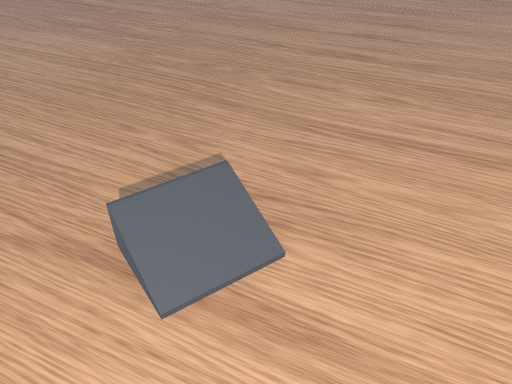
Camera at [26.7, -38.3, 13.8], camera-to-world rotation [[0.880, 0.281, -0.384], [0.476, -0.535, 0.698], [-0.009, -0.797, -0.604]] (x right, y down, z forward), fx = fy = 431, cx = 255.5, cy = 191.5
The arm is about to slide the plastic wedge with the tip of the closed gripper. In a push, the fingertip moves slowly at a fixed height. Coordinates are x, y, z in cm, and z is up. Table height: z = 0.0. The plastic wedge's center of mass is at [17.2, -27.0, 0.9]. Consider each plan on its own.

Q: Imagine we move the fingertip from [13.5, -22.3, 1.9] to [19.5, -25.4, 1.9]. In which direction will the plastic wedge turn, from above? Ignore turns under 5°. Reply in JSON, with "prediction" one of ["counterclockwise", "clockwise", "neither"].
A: {"prediction": "clockwise"}

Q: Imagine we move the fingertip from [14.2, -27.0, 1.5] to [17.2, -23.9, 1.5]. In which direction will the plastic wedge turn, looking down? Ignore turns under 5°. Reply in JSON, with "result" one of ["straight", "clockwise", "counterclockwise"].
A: {"result": "clockwise"}

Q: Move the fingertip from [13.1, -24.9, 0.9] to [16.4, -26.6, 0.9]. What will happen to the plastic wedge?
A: It slides along with almost no turn.

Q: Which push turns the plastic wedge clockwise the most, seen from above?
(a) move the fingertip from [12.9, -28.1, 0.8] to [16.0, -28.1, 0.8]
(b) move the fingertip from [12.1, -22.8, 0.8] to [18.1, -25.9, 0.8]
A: (b)
